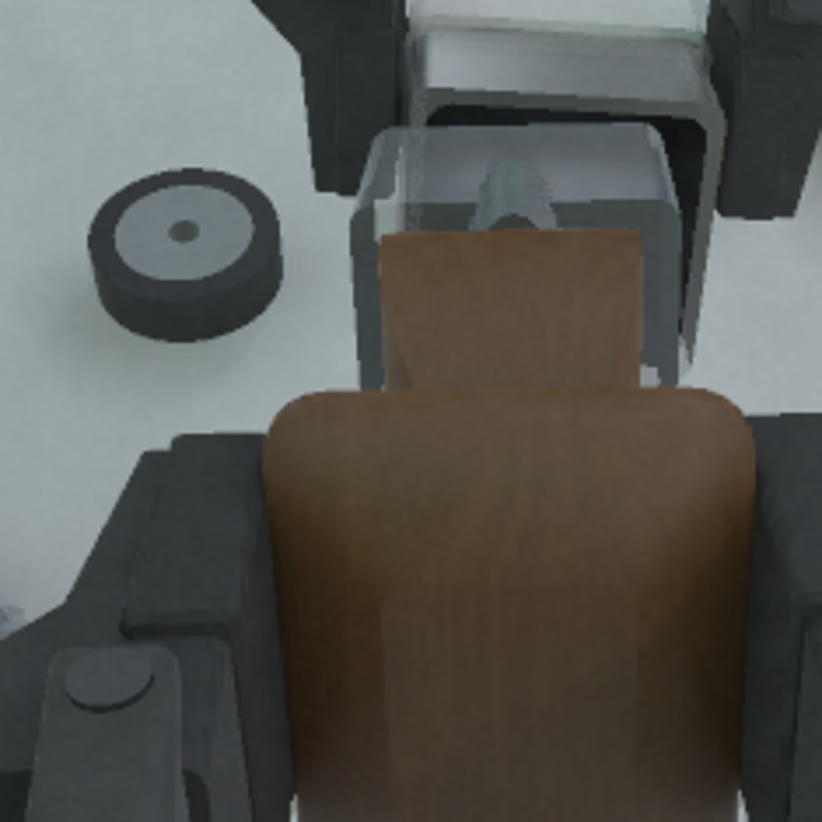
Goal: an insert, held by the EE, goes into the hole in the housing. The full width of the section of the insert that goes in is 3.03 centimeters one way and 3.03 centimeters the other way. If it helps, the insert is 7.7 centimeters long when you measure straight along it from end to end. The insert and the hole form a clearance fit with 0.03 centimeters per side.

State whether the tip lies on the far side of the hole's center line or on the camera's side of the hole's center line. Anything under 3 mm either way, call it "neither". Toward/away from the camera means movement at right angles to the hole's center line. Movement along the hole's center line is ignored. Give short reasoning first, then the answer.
Tip at [518, 255], hole at [556, 240]
Gap along the axis ≈ 7.6 mm
Pushed straight in, it lands at [516, 227]
Its miss has a component of 17.0 px towards the camera
Scale that way ≈ 8.11 px/mm
Offset = 17.0 / 8.11 = 2.1 mm
Final answer: neither
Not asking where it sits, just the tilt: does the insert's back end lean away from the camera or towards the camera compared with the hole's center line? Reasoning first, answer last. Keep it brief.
If it were straight, the insert would be seen about 25° from end-on
It's seen about 22° from end-on
Its back end leans 25 - 22 = 3° towards the camera, so its tip points away from the camera
Final answer: Towards
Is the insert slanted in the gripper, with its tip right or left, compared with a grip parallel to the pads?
Right
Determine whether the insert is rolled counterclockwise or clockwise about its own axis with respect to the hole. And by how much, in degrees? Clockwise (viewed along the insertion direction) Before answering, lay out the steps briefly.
Across its tip, its midline runs from [386, 257] to [652, 253]
Matched to the hole, that would run from [386, 245] to [651, 264]
So it's rolled about 5° counterclockwise
Final answer: Counterclockwise, 5°
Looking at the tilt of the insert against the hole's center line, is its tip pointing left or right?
Right
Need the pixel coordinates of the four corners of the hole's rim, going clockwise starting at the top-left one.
[426, 102], [710, 118], [676, 368], [413, 353]
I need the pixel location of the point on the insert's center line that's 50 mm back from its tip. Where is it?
[514, 495]
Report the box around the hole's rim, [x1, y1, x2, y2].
[413, 102, 710, 368]
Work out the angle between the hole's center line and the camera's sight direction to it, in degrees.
24°
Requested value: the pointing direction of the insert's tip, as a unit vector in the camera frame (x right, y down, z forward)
[0.05, -0.41, 0.91]
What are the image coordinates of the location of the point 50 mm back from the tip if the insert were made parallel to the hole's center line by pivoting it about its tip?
[534, 515]
